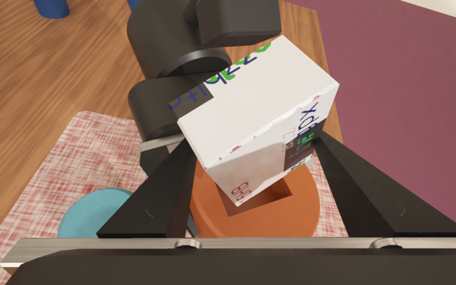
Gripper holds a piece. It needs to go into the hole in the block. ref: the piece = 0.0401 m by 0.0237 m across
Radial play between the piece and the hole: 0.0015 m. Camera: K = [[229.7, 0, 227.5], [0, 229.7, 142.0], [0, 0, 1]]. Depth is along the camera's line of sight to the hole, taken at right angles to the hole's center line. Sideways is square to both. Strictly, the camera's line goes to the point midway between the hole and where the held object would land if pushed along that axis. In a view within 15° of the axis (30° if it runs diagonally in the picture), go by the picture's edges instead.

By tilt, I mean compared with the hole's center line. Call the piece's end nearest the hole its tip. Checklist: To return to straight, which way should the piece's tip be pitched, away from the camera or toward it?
The tip should be pitched 28° toward the camera.
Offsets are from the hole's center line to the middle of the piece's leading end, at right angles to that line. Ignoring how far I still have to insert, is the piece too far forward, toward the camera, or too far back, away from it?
It's too far forward.
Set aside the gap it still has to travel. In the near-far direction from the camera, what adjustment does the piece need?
Move it farther from the camera.
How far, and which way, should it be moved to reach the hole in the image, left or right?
4 mm right
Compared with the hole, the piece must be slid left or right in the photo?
Right
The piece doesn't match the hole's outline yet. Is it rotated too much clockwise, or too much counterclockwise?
It's rotated too much counterclockwise.
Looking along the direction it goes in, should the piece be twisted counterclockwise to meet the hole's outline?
No.
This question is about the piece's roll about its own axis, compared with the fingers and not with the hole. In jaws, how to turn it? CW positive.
+31°
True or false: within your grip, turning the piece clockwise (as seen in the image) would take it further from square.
False
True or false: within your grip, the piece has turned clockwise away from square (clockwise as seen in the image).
False
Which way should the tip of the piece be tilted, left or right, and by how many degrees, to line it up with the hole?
Left, 14 degrees
